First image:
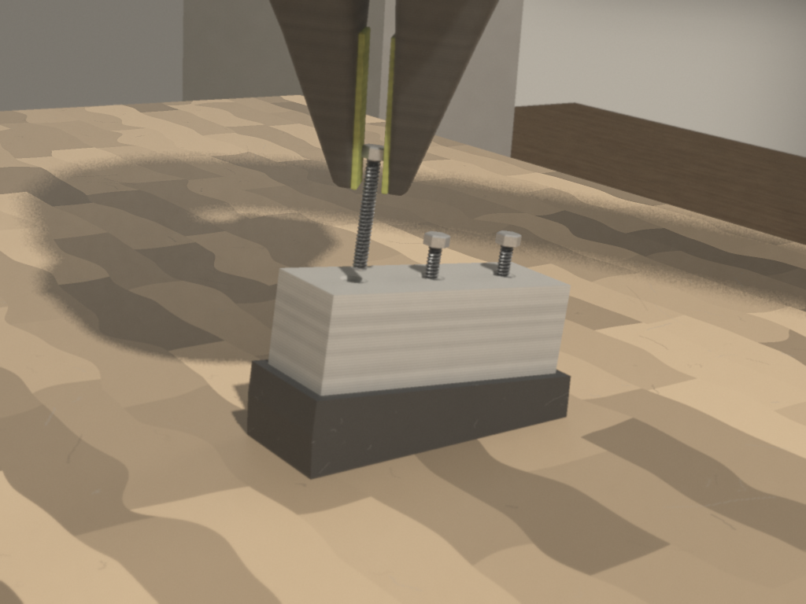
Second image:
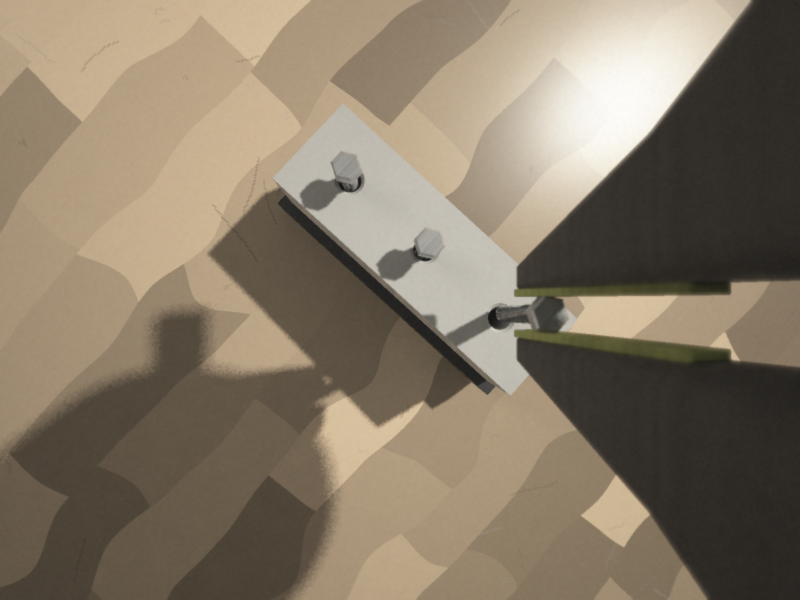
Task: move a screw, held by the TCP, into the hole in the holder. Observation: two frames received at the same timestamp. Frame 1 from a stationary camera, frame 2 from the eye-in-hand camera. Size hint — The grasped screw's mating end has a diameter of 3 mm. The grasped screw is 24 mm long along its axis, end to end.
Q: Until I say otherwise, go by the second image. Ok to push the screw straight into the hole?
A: Not yet. Move the screw 0.8 mm down in the image. Then guide it straight in.
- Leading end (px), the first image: [359, 269]
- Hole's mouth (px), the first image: [353, 279]
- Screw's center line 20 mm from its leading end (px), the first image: [373, 167]
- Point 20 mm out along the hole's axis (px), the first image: [367, 178]
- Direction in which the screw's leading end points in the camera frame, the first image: [-0.14, 0.96, 0.25]
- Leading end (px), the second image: [503, 313]
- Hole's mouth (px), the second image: [500, 318]
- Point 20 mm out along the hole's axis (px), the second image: [535, 319]
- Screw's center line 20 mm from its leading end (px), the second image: [540, 314]
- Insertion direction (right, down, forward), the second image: [-0.04, 0.03, 1.00]
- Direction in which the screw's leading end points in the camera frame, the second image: [-0.04, 0.03, 1.00]
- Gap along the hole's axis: 2.2 mm
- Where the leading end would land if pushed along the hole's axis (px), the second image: [500, 313]
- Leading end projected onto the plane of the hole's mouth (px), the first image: [357, 280]
